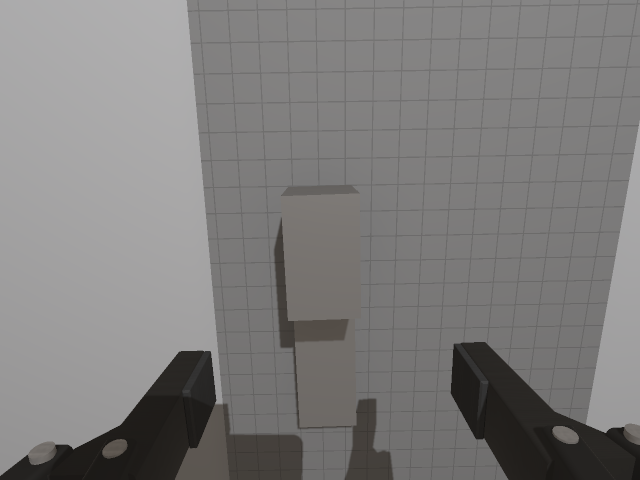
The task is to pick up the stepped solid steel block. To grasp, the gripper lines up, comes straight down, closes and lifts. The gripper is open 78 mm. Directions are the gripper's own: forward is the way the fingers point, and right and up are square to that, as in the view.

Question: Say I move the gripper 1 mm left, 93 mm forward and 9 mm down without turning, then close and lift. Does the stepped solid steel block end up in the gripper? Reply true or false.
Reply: true
